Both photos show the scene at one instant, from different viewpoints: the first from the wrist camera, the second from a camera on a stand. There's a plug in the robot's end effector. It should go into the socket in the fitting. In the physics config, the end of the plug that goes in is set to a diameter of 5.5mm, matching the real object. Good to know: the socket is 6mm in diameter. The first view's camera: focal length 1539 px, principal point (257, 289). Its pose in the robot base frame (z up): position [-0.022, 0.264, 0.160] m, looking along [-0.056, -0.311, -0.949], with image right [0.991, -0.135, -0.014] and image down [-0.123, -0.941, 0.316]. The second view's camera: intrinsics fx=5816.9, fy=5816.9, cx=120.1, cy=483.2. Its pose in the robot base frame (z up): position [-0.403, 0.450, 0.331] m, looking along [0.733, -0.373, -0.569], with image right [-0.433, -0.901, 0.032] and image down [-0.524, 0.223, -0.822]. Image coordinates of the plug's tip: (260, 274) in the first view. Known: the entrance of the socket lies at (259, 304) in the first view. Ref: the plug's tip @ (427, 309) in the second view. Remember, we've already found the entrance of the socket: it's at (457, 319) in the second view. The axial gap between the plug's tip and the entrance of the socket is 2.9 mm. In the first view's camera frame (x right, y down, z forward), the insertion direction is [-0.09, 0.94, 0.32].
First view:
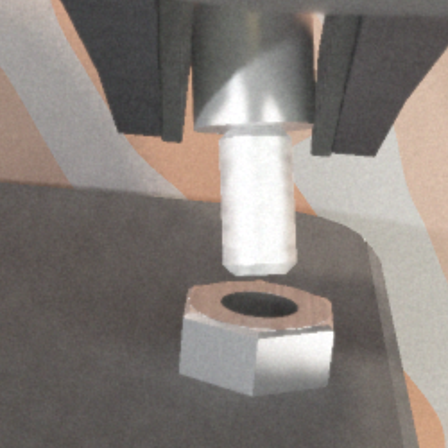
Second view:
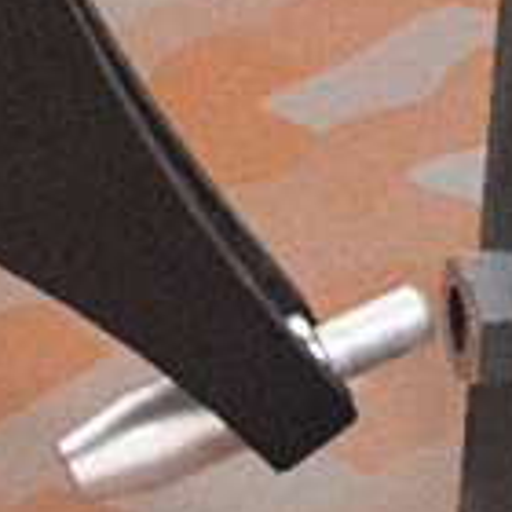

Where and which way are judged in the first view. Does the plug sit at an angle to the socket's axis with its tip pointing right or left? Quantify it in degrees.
Right, 8°

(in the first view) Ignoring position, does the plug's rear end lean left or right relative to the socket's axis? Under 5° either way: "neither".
Left

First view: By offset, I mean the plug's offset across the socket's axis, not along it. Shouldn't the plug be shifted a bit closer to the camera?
No

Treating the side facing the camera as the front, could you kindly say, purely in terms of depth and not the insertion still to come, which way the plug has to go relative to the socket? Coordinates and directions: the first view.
Toward the back

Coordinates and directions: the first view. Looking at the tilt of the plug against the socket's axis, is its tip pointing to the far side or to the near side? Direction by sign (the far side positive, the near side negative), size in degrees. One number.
-18
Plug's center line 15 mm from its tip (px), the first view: (253, 74)
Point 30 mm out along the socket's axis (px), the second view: (129, 351)
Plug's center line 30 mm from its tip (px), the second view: (123, 449)
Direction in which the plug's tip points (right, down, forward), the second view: [0.90, -0.42, 0.12]
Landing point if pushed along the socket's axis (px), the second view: (459, 306)
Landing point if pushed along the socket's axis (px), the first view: (256, 311)

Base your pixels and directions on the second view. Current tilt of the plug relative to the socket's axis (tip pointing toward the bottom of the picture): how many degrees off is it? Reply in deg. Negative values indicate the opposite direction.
-19

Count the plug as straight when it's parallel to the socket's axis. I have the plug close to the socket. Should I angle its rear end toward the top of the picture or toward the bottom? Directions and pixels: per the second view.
Top

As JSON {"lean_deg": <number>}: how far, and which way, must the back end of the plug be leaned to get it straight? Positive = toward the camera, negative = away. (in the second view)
{"lean_deg": 4}

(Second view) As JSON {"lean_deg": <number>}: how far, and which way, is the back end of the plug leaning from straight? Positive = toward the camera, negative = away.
{"lean_deg": -4}
